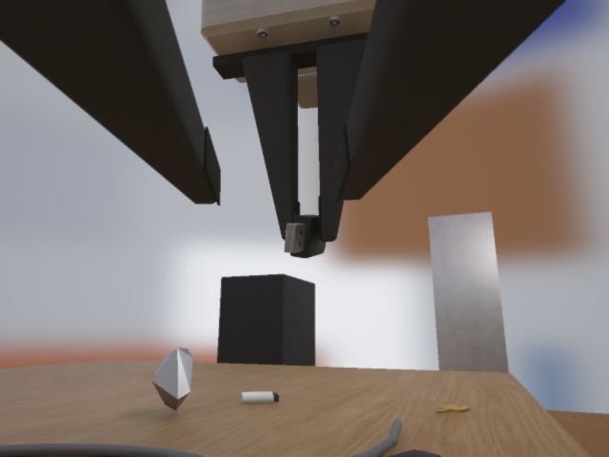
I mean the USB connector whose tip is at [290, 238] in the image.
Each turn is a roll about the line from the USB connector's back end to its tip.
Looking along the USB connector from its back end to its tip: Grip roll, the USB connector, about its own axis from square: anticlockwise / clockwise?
Anticlockwise

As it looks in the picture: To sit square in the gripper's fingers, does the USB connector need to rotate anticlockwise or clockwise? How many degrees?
Anticlockwise, 10°

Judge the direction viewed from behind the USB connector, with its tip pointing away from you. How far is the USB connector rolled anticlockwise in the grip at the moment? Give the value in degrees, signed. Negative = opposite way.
+10

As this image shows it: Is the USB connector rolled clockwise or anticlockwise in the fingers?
Clockwise
